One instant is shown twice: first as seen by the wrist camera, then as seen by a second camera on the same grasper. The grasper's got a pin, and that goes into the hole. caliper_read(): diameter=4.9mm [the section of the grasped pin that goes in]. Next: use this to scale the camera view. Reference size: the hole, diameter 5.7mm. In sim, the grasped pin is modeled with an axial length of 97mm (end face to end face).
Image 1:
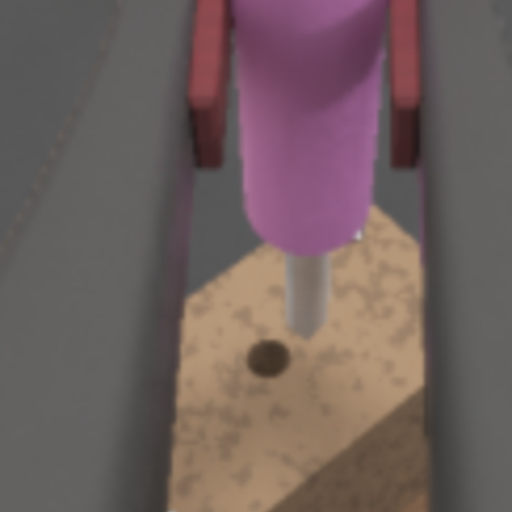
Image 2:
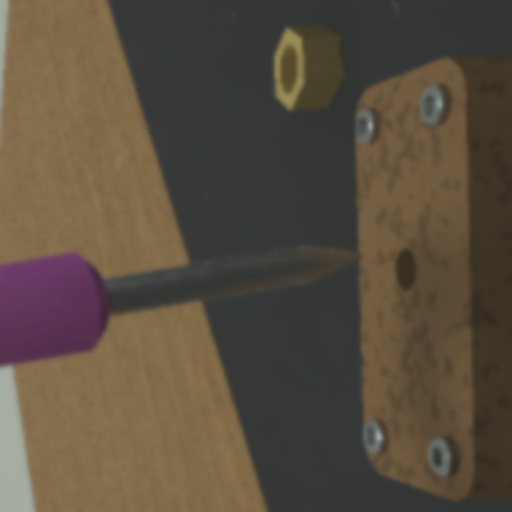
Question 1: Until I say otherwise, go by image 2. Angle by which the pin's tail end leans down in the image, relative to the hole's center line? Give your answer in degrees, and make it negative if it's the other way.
6
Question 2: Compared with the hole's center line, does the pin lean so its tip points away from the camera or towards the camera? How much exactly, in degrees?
away, 10°
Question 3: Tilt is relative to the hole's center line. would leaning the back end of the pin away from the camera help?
yes
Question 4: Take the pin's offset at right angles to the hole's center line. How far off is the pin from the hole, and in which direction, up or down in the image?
2.3 mm up
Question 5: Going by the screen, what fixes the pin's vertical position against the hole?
Bring it lower
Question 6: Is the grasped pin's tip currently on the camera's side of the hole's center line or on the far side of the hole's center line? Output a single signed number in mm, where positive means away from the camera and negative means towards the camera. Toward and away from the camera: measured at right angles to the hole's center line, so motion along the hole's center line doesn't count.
-4.9
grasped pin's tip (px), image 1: [306, 338]
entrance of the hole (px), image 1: [268, 358]
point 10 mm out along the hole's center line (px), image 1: [264, 313]
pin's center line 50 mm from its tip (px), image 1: [308, 141]
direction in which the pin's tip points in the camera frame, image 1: [-0.03, 0.55, 0.83]
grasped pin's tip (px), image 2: [360, 254]
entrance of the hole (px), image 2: [405, 269]
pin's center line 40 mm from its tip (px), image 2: [64, 304]
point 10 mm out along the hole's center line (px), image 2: [328, 273]
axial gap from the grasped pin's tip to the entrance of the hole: 8.0 mm
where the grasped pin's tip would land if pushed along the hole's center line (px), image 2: [423, 251]
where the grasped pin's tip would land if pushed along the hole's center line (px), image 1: [308, 373]
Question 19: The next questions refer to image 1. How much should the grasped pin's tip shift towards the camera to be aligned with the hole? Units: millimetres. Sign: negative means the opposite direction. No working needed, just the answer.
-2.6
